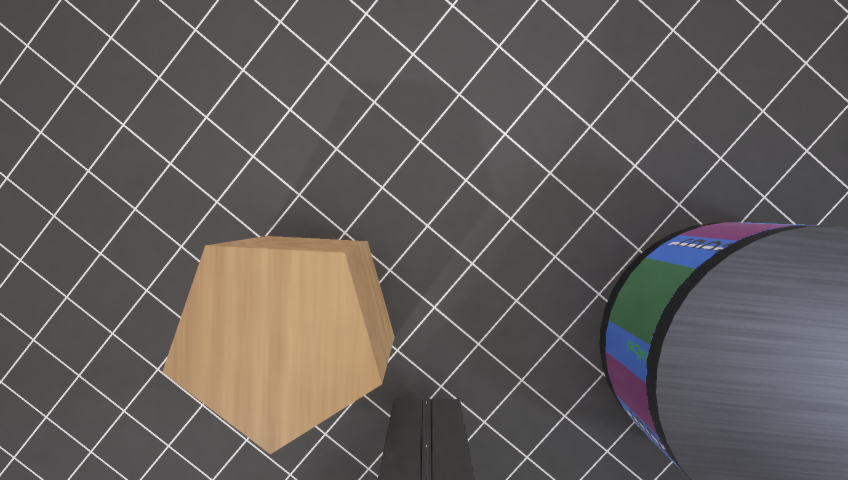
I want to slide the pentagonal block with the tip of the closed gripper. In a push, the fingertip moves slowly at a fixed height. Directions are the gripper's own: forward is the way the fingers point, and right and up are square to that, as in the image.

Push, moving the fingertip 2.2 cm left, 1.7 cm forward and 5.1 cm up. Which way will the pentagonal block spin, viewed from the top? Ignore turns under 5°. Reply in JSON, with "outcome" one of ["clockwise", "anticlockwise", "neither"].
{"outcome": "anticlockwise"}
